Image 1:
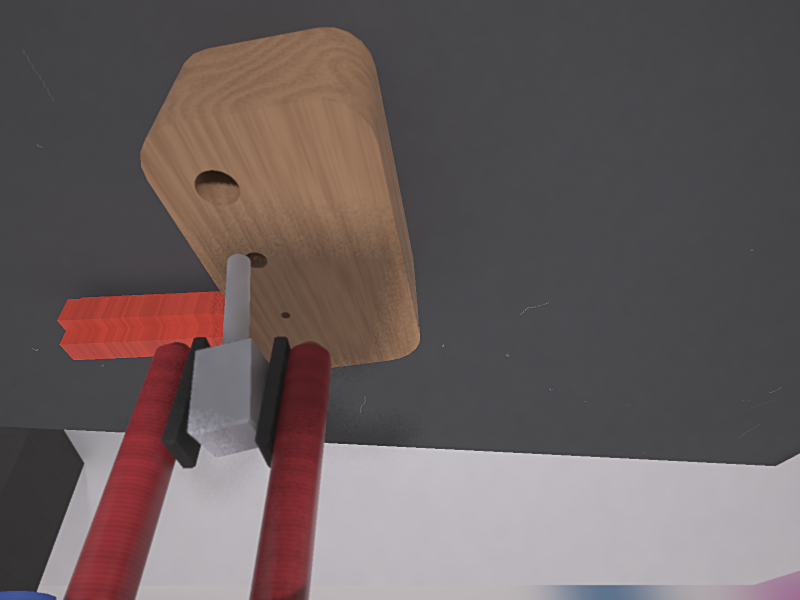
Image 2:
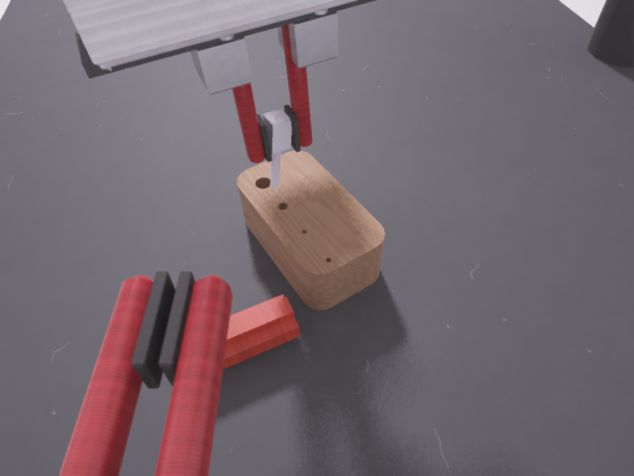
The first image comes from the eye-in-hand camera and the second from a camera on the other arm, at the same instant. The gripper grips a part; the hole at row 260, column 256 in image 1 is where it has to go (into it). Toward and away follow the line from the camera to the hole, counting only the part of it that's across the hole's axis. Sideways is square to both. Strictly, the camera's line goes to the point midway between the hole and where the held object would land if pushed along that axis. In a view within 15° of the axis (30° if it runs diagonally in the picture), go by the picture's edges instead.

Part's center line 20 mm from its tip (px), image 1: (236, 336)
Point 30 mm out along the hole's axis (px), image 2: (277, 161)
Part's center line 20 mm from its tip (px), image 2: (275, 154)
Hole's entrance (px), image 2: (282, 206)
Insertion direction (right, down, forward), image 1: [-0.04, -0.76, 0.65]
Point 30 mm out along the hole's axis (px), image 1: (234, 368)
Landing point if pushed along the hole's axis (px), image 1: (244, 236)
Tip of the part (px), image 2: (274, 186)

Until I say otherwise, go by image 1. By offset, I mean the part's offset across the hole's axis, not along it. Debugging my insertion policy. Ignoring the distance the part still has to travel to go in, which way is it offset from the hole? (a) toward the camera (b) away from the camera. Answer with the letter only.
a
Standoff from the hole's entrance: 8 mm
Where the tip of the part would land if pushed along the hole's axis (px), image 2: (276, 197)

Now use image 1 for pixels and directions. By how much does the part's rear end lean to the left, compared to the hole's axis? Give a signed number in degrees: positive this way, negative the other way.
-7

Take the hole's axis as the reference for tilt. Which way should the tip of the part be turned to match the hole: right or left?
Right
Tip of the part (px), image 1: (239, 262)
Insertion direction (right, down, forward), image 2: [0.02, 0.64, 0.77]
